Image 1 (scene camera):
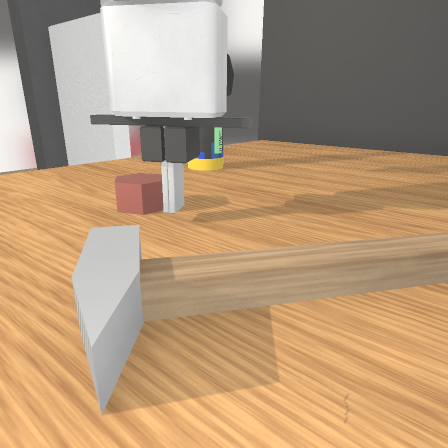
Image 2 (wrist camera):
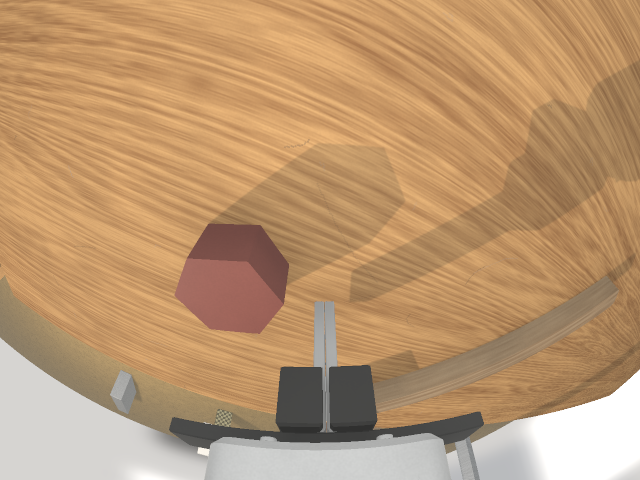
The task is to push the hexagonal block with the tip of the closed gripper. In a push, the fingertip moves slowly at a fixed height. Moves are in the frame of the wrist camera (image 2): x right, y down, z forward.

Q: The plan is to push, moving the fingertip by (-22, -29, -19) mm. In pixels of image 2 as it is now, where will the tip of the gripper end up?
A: (270, 256)

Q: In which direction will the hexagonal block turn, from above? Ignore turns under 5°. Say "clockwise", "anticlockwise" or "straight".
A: anticlockwise

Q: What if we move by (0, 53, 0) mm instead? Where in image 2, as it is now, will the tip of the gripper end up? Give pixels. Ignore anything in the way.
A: (324, 406)

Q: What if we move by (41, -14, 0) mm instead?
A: (409, 285)
